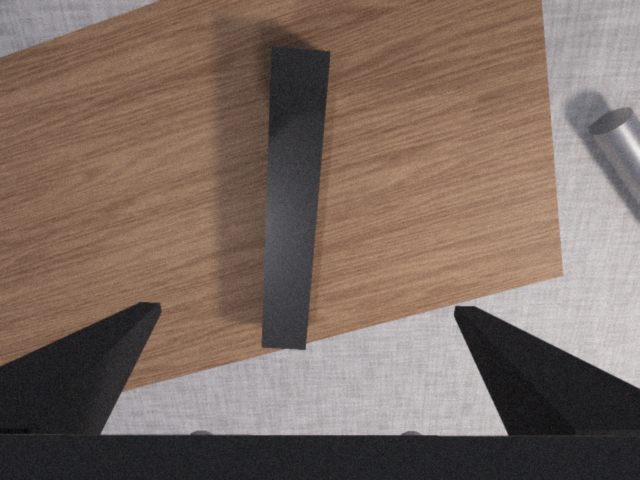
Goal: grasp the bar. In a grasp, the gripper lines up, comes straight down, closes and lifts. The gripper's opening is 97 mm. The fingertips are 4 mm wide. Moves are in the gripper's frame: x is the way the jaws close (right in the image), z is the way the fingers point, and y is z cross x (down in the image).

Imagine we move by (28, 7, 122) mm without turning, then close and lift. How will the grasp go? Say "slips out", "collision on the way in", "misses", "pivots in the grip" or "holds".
collision on the way in
